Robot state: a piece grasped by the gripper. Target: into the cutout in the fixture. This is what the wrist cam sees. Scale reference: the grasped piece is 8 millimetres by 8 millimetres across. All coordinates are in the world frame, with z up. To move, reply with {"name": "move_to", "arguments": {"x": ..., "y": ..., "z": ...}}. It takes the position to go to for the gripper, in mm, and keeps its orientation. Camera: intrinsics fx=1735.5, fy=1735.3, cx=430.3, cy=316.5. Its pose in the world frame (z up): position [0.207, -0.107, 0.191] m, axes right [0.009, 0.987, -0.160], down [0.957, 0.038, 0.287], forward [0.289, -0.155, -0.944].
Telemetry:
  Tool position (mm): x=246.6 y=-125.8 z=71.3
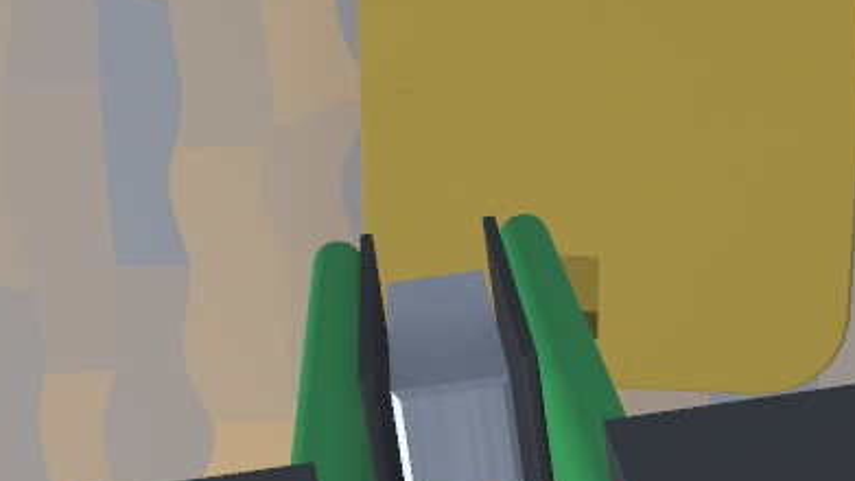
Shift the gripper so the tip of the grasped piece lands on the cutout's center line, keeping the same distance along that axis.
{"name": "move_to", "arguments": {"x": 256.6, "y": -120.2, "z": 71.3}}
